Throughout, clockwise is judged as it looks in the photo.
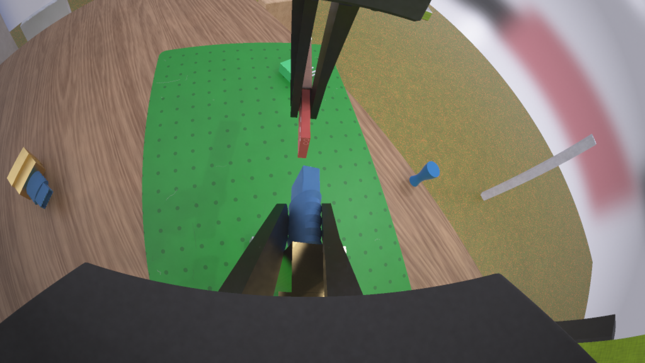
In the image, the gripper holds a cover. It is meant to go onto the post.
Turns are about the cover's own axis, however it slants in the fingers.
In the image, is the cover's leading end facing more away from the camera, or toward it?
Away

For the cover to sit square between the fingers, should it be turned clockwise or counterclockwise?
Counterclockwise

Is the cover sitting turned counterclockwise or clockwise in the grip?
Clockwise
